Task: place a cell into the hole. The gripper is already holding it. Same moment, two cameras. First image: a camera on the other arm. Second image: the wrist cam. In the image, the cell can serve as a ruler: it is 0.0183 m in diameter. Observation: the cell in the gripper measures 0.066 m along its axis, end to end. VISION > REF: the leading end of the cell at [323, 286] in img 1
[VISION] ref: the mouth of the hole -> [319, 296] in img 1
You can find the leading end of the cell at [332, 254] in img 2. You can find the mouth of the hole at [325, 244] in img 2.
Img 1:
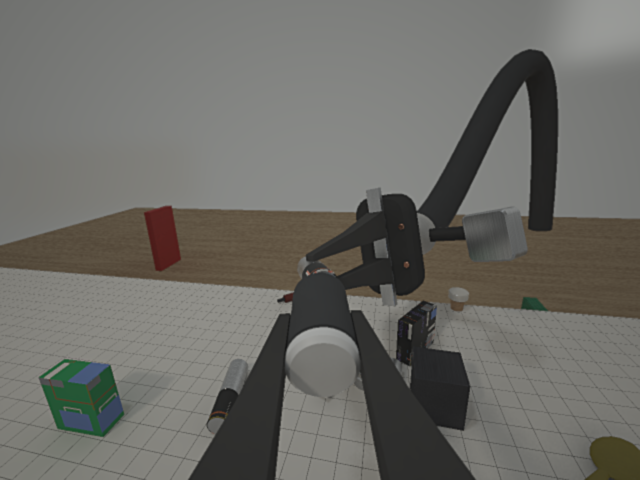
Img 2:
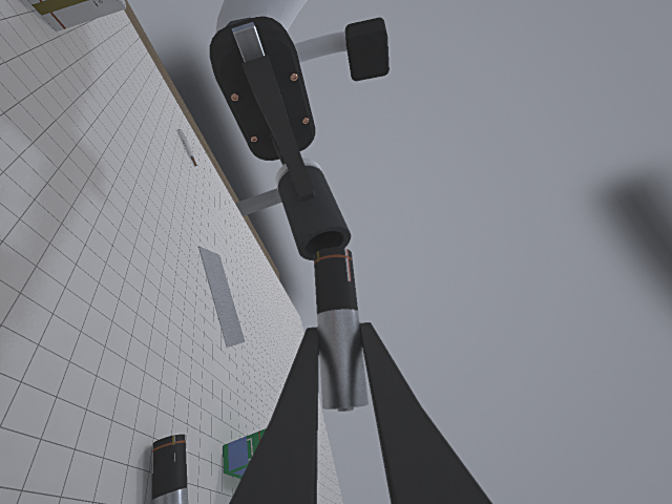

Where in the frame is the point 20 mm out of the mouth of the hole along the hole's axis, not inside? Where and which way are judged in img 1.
[318, 278]
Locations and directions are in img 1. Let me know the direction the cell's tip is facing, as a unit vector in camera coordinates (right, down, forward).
[0.16, 0.03, -0.99]
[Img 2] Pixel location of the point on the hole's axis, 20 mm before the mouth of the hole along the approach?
[338, 278]
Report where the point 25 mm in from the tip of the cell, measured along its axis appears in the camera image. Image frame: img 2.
[337, 306]
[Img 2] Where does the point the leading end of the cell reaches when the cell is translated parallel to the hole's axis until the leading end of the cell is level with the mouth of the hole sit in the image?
[327, 241]
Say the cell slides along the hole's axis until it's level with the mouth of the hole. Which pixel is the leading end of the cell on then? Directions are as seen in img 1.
[324, 293]
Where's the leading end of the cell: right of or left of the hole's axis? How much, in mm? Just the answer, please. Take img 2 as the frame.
right, 1.6 mm
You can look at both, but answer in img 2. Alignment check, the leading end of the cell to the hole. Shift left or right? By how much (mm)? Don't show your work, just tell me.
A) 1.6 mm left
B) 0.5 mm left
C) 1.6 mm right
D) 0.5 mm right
A
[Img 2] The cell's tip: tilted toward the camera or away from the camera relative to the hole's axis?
toward
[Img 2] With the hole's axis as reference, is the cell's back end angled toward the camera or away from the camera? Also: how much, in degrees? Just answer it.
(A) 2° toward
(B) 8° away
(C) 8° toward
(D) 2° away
B
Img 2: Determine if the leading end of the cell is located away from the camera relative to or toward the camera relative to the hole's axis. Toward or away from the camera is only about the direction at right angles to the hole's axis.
toward
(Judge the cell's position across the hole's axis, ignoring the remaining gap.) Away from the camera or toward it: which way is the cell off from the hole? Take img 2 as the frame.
toward
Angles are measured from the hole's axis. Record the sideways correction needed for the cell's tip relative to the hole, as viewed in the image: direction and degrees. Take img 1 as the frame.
Left, 8°
